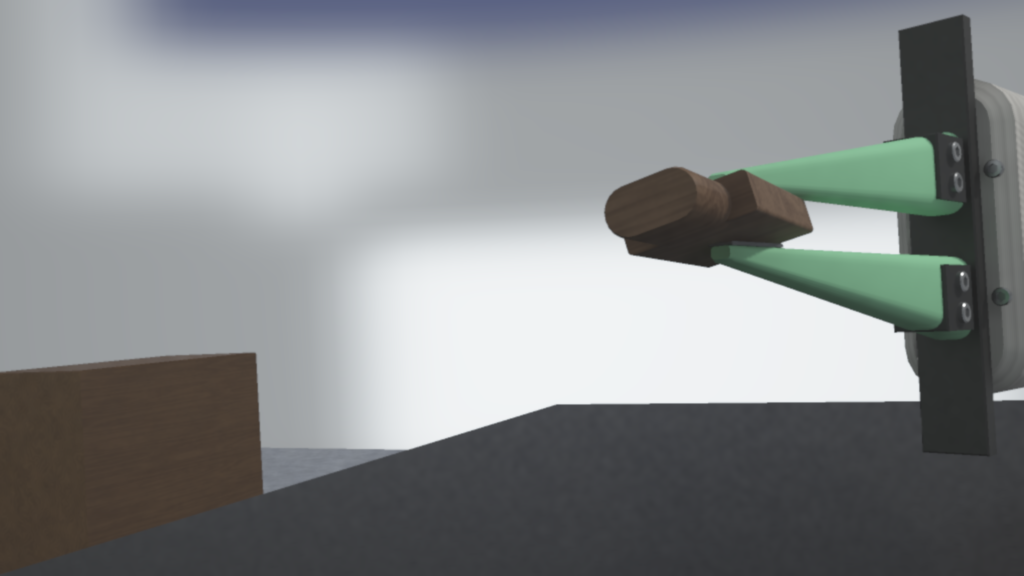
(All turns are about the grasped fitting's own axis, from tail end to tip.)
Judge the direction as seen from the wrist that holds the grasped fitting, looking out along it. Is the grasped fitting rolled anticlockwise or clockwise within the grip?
clockwise

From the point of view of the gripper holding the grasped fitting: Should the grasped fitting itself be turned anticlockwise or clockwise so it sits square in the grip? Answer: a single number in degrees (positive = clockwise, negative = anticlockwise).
-15

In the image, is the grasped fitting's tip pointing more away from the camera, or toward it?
toward

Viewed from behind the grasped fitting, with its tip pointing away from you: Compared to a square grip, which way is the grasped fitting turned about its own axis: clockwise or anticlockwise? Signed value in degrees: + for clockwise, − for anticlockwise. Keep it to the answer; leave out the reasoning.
15
